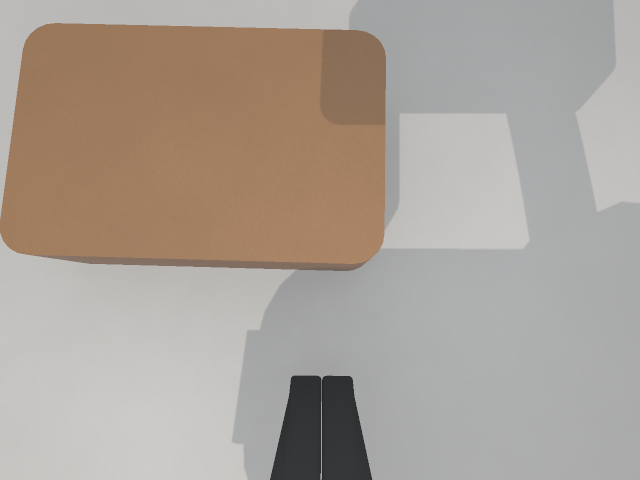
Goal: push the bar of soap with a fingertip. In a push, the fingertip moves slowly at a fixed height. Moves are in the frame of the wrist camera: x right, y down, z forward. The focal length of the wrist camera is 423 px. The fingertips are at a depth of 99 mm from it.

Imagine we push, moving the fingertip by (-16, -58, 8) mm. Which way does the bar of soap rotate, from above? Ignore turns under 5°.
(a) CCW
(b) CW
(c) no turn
a

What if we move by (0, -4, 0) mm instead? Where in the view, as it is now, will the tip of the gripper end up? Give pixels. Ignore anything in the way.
(321, 375)

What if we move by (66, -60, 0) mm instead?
(602, 135)

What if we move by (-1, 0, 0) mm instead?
(318, 391)
